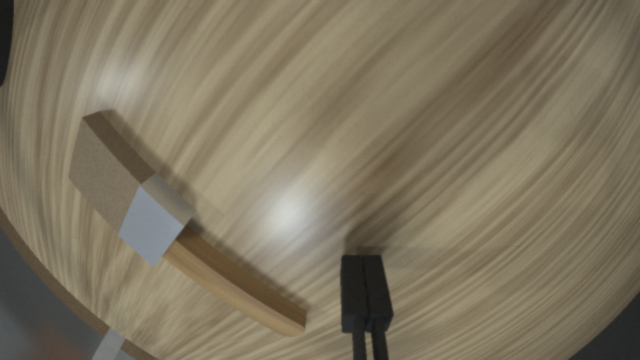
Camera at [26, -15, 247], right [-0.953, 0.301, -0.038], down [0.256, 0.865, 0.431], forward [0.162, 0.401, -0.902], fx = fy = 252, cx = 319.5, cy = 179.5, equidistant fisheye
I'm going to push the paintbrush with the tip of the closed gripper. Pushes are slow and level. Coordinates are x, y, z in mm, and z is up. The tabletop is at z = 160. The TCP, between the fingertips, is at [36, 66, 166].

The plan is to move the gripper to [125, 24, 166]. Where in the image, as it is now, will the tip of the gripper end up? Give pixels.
[158, 229]

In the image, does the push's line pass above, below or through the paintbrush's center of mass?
Through it

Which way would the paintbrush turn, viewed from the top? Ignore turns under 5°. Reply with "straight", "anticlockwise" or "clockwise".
straight

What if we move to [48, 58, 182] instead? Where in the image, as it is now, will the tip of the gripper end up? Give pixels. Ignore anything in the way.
[327, 285]

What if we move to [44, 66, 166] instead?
[343, 268]

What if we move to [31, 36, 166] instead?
[356, 207]
